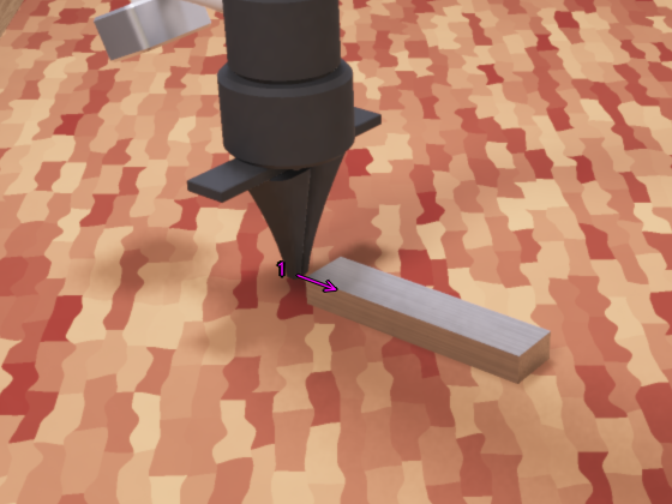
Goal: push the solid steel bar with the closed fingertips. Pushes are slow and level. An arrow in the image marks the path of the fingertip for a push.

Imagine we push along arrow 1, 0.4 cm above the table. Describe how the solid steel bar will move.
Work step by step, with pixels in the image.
The push goes from (297, 275) to (335, 289).
In the image, it goes mostly right.
The center of mass is at (424, 316). Projected to the push's height, it's at (424, 322).
The push's line passes through the center of mass.
Pushing right, through the center of mass, slides it with almost no turn.
Answer: It slides along with almost no turn.
